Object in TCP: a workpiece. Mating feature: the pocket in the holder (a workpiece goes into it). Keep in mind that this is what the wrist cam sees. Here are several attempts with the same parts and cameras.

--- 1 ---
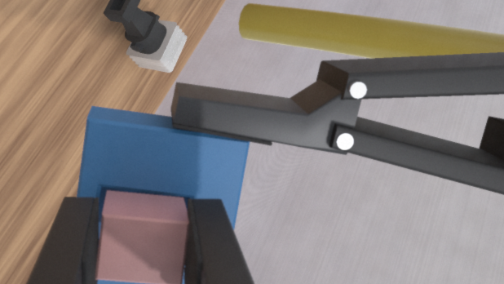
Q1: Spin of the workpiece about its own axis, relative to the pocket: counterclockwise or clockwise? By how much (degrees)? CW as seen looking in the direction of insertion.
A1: Counterclockwise, 2°

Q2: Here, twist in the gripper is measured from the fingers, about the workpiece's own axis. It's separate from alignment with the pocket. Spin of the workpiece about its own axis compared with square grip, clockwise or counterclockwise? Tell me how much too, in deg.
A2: Clockwise, 5°

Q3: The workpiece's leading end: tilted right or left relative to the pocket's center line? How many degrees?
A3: 0°

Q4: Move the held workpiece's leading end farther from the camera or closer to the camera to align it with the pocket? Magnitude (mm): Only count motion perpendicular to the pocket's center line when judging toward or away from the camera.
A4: Farther, 2.1 mm

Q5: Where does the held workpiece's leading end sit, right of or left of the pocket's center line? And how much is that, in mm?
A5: Right, 0.4 mm
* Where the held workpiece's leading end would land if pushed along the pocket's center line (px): (142, 220)
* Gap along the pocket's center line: 1.1 mm

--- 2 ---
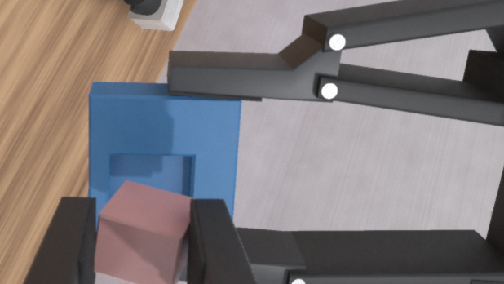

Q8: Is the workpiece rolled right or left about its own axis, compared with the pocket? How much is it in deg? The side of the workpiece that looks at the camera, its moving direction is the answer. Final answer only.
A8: Right, 7°

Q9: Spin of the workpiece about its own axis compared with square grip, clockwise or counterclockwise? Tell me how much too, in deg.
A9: Clockwise, 7°

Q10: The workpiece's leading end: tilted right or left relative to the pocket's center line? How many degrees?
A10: Right, 17°

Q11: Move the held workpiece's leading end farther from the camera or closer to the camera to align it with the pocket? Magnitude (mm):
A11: Closer, 0.2 mm

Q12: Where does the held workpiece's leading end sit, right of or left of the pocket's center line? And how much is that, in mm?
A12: Right, 2.3 mm
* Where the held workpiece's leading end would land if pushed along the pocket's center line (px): (157, 187)
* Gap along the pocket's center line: 18.0 mm

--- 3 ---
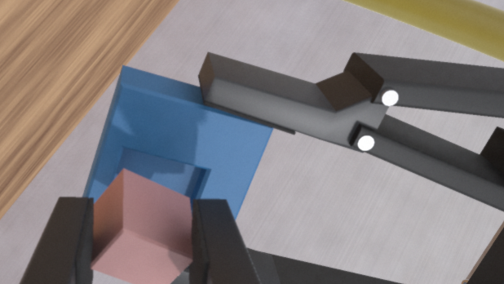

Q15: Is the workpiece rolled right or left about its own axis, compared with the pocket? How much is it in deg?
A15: Right, 16°

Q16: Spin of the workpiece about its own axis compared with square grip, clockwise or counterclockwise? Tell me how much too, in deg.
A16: Clockwise, 32°

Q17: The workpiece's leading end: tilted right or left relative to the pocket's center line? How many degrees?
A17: Left, 1°

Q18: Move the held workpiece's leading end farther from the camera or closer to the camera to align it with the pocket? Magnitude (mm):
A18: Farther, 2.6 mm

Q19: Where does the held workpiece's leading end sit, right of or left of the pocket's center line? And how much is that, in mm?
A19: Left, 4.4 mm
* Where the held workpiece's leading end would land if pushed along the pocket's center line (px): (141, 182)
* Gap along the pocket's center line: 9.4 mm

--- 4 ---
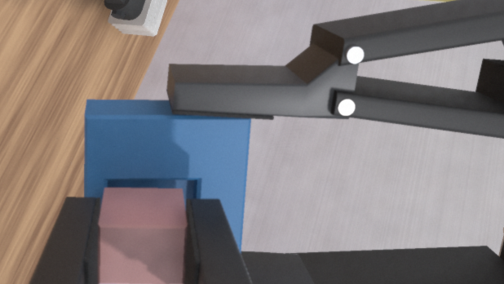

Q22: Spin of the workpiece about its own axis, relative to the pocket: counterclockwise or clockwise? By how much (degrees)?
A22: 0°

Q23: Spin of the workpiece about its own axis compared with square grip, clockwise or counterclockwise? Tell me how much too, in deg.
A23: 0°

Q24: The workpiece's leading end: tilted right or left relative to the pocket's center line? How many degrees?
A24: Right, 4°

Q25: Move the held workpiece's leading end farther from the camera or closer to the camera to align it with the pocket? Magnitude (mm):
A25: Farther, 1.3 mm

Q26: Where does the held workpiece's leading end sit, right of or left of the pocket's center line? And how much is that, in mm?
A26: Left, 2.6 mm
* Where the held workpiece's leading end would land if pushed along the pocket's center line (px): (142, 212)
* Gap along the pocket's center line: 1.2 mm

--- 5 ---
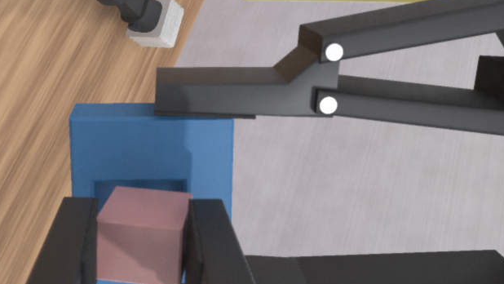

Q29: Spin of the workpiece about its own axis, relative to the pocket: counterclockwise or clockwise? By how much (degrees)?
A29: Clockwise, 2°

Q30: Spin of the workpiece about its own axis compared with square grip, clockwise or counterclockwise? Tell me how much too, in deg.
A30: 0°

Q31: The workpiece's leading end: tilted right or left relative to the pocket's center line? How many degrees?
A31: Right, 11°

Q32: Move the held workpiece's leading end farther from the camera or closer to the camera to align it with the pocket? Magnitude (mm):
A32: Farther, 1.7 mm

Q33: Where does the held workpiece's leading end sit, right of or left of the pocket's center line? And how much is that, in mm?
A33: Right, 4.3 mm
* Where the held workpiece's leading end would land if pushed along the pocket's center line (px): (153, 210)
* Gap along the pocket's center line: 3.7 mm

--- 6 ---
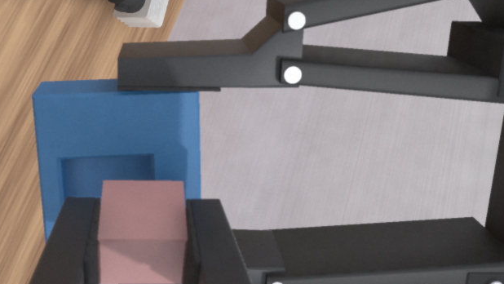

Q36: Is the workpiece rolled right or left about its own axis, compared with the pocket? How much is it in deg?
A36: Right, 4°

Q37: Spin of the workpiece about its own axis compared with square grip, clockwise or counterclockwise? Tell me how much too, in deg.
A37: 0°

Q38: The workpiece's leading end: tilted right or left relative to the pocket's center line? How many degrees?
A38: Left, 2°

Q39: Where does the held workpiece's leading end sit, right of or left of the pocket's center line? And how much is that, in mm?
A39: Right, 10.4 mm
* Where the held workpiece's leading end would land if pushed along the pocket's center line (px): (142, 192)
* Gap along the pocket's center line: 5.5 mm
